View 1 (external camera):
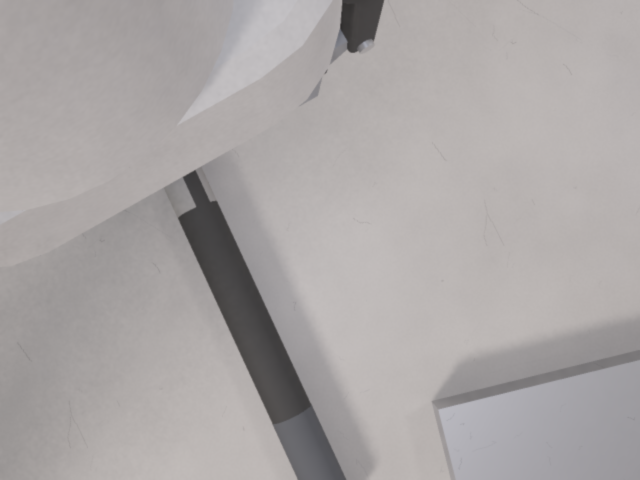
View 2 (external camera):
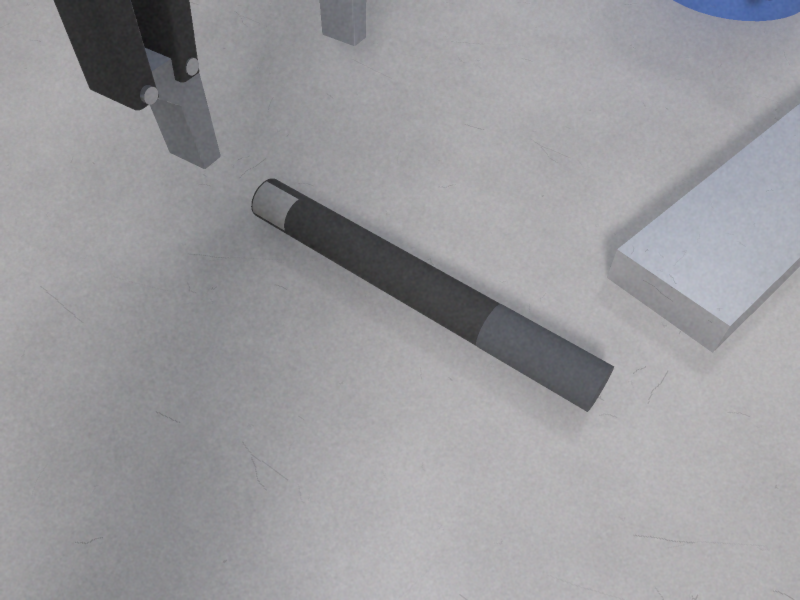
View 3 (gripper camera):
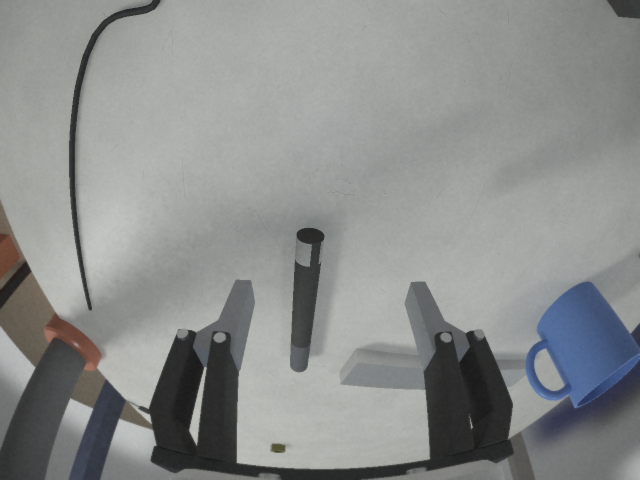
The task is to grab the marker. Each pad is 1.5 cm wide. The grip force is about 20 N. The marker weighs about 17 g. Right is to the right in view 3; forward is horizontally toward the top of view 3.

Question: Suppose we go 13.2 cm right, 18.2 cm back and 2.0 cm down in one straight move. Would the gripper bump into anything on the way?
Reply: No
